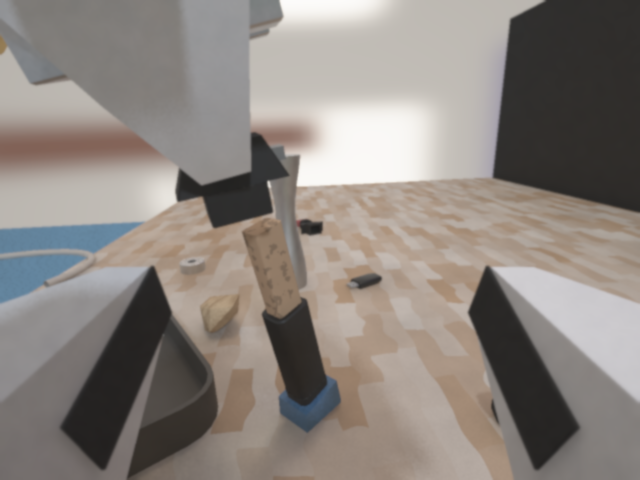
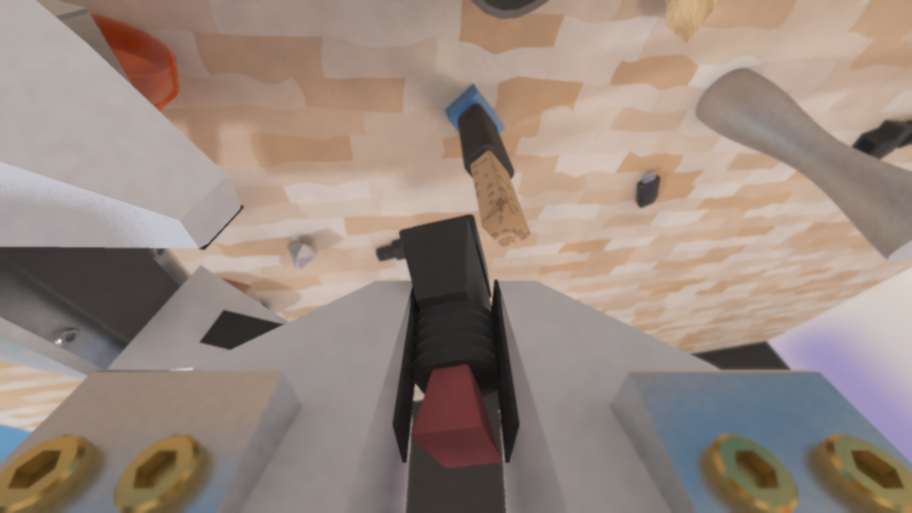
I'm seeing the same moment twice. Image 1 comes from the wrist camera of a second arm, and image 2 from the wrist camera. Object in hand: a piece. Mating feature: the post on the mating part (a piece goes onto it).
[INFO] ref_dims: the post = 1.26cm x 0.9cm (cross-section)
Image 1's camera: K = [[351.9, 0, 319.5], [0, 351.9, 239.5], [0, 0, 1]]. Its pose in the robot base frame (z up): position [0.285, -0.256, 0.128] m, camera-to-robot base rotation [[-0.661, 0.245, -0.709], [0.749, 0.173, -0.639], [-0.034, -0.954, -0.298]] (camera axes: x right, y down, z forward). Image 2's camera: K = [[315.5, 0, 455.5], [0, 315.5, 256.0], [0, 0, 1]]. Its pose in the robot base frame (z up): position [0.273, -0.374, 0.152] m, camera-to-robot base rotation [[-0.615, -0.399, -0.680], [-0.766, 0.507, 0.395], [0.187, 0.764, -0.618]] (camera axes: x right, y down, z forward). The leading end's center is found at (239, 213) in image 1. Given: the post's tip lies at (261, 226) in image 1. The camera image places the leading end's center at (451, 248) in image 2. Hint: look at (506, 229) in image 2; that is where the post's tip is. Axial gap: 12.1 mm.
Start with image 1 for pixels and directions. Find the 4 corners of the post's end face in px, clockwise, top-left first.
(240, 231), (266, 217), (282, 220), (256, 235)
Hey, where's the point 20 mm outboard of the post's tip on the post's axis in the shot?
(246, 172)
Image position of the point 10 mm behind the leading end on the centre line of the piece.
(232, 182)
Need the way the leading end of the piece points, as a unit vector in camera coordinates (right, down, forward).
[0.12, 0.89, 0.44]
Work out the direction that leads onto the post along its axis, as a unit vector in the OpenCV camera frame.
[0.18, 0.88, 0.45]
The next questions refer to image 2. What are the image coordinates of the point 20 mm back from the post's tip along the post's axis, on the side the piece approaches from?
(520, 281)
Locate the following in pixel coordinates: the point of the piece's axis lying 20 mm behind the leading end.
(454, 319)
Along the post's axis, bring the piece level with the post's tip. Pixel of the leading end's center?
(449, 219)
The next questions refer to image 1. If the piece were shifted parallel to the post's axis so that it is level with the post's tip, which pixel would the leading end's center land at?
(250, 247)
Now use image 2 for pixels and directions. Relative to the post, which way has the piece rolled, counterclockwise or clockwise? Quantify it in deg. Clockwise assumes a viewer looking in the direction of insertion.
26.2 degrees clockwise
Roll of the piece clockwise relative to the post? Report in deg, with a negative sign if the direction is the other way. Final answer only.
26.2
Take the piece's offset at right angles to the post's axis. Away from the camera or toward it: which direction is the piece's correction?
Away from the camera.
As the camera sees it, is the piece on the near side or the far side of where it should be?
the near side
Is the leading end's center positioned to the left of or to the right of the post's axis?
Left
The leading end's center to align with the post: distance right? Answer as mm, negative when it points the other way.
15
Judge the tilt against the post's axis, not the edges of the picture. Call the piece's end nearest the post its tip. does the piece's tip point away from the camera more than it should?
no
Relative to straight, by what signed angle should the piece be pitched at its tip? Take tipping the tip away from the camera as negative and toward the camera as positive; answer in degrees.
-3.5°
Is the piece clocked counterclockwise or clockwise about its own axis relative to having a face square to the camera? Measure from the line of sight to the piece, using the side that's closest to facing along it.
Counterclockwise
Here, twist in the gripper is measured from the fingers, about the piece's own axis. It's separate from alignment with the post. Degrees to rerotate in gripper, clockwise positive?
+13.5°
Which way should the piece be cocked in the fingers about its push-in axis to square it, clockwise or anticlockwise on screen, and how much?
clockwise, 13.5°
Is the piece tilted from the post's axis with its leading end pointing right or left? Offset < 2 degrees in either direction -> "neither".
neither
